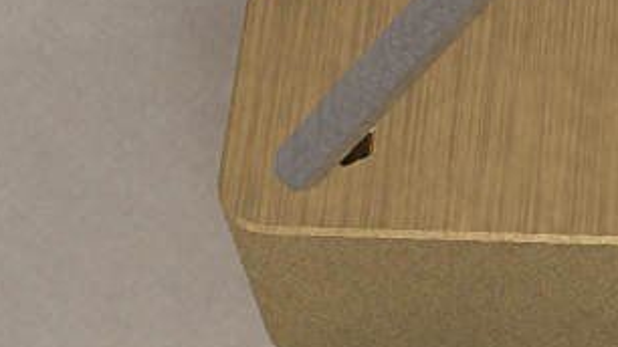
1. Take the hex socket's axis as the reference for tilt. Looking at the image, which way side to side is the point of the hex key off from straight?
Left

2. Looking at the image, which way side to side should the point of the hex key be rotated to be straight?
Right

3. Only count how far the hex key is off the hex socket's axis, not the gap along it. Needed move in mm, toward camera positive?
-7 mm

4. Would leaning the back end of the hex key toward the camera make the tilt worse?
Yes

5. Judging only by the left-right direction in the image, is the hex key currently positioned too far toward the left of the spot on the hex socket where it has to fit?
Yes

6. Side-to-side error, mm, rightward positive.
-5 mm
